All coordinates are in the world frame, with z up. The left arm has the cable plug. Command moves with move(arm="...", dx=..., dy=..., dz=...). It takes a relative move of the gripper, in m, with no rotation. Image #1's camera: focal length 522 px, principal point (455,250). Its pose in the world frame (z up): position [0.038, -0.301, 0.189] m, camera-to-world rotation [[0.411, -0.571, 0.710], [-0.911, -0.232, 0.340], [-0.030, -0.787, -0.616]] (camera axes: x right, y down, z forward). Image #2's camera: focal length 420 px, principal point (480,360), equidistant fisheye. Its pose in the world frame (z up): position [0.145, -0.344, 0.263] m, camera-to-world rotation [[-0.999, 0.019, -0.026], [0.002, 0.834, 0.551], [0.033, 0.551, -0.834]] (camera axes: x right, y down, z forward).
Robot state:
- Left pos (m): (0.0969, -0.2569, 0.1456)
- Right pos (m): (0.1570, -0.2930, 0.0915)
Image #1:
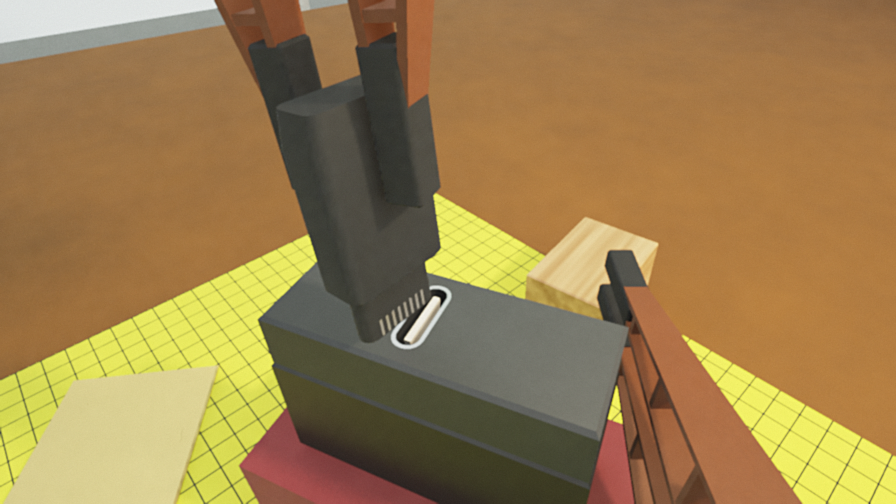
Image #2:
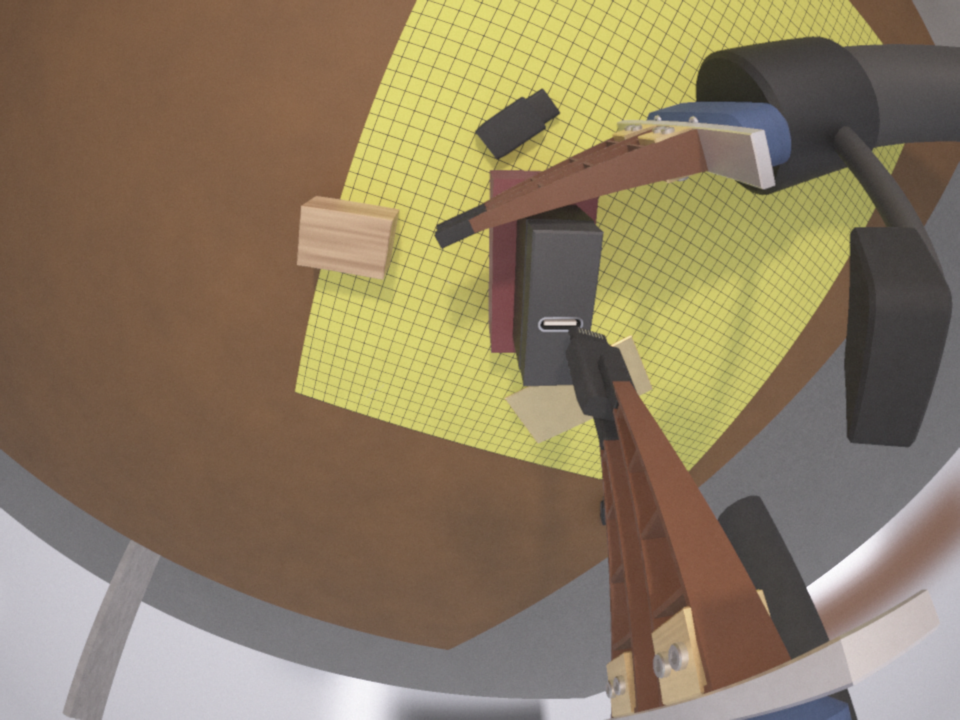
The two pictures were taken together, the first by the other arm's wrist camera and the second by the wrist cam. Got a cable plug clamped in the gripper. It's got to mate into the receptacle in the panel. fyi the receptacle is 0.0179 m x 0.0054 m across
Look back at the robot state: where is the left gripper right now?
(0.0969, -0.2569, 0.1456)

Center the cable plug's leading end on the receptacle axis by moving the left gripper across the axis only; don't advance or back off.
move(arm="left", dx=0.0094, dy=0.0000, dz=0.0000)

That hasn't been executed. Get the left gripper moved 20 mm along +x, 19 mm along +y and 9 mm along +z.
move(arm="left", dx=0.0200, dy=0.0190, dz=0.0090)
